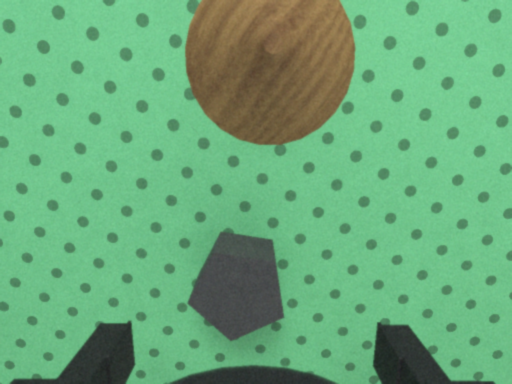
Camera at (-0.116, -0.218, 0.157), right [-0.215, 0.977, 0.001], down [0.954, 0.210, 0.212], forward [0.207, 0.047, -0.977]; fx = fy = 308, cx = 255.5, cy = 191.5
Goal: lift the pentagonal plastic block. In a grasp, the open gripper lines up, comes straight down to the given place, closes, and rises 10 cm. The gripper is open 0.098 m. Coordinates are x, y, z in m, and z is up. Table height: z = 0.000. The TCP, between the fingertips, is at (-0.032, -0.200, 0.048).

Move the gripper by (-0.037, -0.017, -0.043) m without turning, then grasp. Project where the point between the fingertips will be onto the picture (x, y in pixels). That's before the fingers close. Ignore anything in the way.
(238, 219)

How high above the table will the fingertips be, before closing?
0.005 m

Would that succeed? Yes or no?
No
